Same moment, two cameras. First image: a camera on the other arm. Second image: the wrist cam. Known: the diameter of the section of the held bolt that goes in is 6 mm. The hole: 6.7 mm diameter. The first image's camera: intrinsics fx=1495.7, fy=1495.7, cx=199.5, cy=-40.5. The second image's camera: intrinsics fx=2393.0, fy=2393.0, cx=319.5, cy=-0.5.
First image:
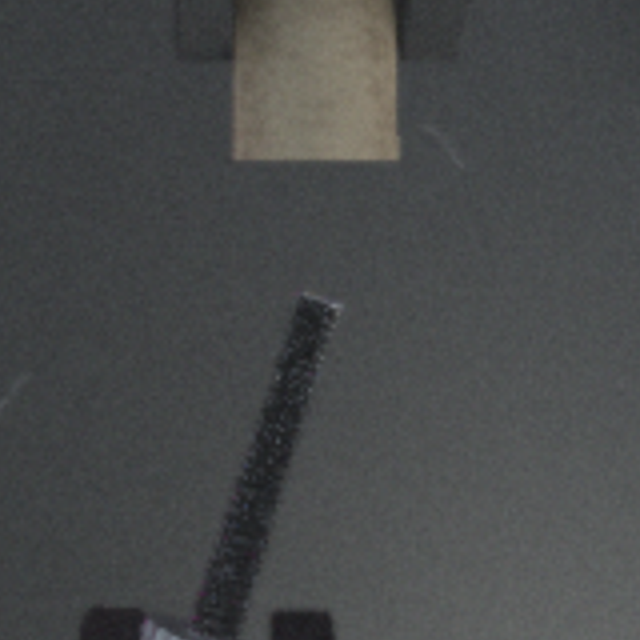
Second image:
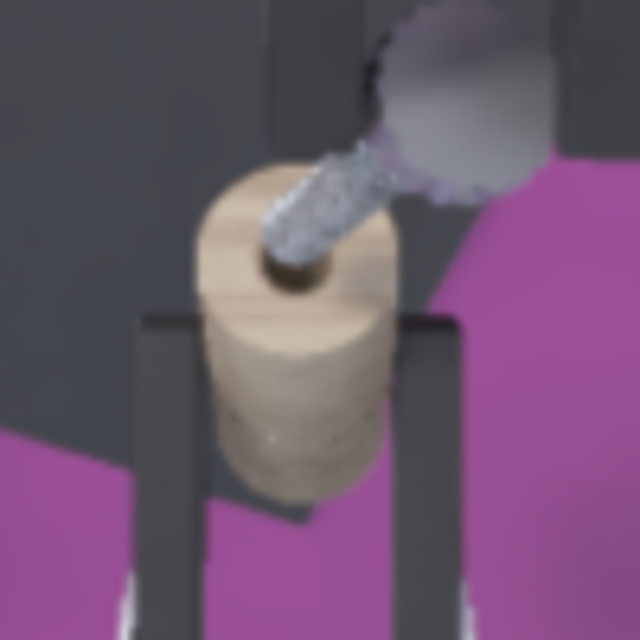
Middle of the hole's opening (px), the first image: (315, 160)
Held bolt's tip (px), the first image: (320, 297)
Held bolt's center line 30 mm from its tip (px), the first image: (232, 573)
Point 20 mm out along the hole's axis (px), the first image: (317, 340)
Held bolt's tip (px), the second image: (292, 231)
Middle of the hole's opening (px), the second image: (297, 258)
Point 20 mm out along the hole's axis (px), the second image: (294, 170)
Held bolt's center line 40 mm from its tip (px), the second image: (467, 96)
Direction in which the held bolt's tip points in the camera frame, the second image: [-0.32, 0.32, 0.89]
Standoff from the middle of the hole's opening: 15.0 mm
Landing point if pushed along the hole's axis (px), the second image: (295, 294)
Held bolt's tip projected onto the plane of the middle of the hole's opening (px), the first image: (318, 160)
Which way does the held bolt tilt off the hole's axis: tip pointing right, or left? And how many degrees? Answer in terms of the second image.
Left, 18°
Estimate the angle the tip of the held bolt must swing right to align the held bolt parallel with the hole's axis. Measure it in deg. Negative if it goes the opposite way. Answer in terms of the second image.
+18
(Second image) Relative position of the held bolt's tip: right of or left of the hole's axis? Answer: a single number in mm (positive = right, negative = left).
-0.3
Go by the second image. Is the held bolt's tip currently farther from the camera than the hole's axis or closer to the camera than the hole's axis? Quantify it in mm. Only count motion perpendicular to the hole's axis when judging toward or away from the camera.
Closer, 3.5 mm
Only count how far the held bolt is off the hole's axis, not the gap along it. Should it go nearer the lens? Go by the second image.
No
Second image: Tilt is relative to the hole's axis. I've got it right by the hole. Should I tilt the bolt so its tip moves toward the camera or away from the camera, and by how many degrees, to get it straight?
Tip toward the camera, 8°
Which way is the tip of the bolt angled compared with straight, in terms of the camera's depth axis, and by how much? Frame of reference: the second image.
Away from the camera, 8°
